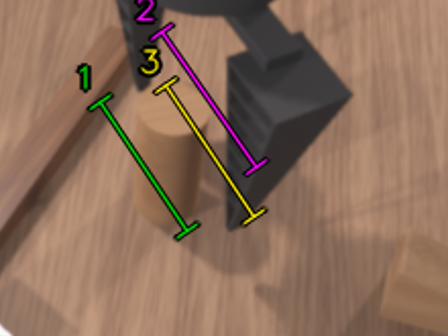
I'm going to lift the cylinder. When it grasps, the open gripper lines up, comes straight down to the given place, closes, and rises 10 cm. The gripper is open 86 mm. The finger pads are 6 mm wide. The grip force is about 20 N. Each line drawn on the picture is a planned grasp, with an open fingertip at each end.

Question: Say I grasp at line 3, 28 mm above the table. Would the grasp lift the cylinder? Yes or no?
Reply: No
